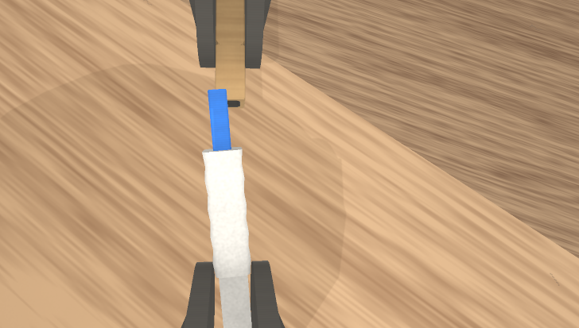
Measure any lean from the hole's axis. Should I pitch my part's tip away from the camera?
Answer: Yes.

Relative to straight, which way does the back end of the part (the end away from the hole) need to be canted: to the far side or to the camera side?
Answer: Camera side

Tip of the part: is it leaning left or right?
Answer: Left.

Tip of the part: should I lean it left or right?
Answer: Right.

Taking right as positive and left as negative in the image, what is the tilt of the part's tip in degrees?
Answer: -5°

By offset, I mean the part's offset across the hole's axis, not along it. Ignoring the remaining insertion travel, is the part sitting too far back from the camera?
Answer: No.

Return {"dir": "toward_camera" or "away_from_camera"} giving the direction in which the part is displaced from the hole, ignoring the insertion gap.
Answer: {"dir": "toward_camera"}

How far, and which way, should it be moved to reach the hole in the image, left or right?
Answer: 3.1 mm right
